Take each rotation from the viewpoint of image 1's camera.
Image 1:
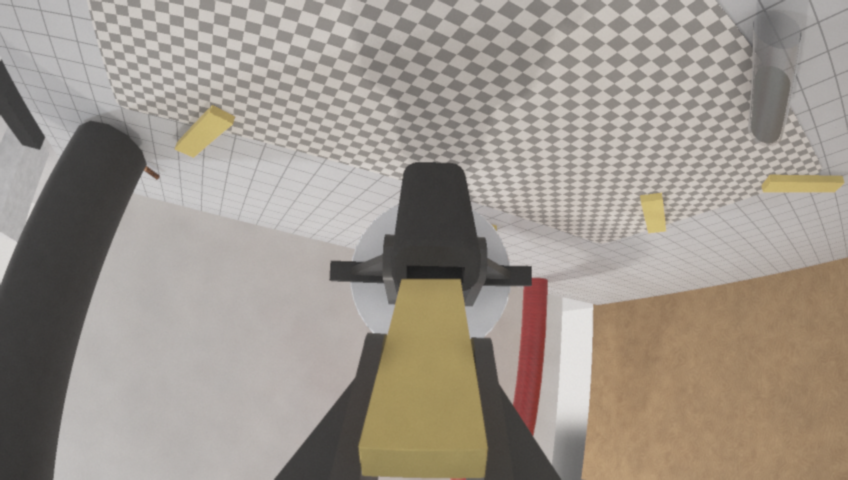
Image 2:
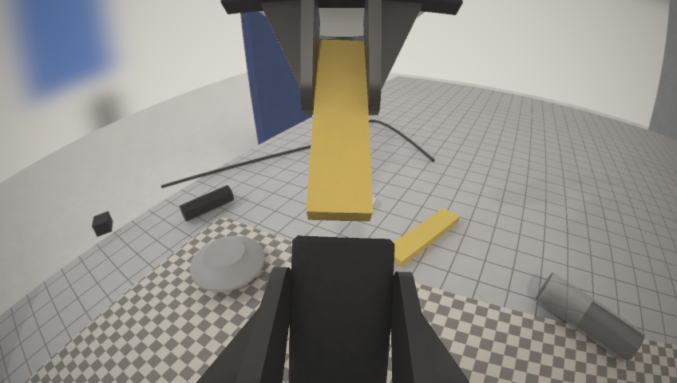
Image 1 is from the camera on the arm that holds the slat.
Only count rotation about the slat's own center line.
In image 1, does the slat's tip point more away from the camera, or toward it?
Away

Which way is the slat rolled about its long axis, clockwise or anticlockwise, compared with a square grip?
Anticlockwise
